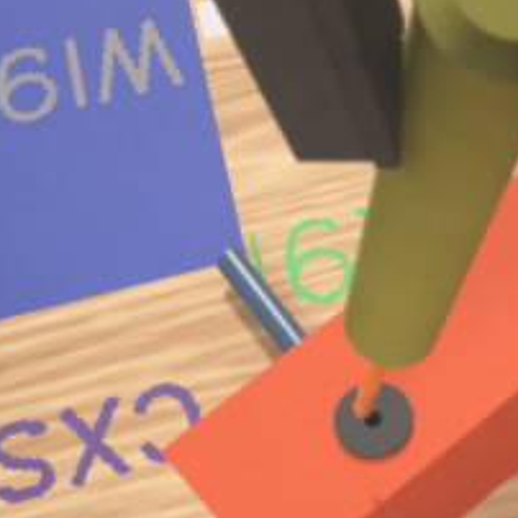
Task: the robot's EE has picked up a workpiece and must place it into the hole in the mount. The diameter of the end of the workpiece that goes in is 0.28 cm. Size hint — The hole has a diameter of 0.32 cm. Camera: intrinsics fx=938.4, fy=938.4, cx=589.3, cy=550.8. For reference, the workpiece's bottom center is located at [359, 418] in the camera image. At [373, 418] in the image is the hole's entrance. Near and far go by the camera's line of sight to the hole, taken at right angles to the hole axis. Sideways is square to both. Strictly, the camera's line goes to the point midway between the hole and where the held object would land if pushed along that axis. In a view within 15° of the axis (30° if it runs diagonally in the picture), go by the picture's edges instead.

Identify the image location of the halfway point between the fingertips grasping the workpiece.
[485, 94]
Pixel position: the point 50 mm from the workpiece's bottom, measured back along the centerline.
[413, 259]
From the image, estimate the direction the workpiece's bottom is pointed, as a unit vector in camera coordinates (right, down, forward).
[-0.34, 0.22, 0.92]
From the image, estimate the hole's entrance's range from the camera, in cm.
16.3 cm
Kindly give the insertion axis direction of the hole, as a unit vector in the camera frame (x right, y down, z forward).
[0.00, 0.24, 0.97]
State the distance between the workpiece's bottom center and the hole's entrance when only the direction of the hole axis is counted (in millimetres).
8.5 mm
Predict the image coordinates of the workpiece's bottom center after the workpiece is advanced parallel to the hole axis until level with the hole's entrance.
[371, 437]
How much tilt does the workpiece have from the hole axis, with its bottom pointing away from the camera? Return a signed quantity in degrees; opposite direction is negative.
11.6
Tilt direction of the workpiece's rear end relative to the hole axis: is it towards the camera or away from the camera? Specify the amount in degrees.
towards, 11.6 deg
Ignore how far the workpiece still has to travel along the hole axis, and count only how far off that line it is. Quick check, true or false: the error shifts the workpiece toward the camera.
True
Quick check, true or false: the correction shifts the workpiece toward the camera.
False
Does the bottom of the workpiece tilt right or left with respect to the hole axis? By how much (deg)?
left, 16.4 deg
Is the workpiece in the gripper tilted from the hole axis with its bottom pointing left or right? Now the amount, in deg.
left, 16.4 deg
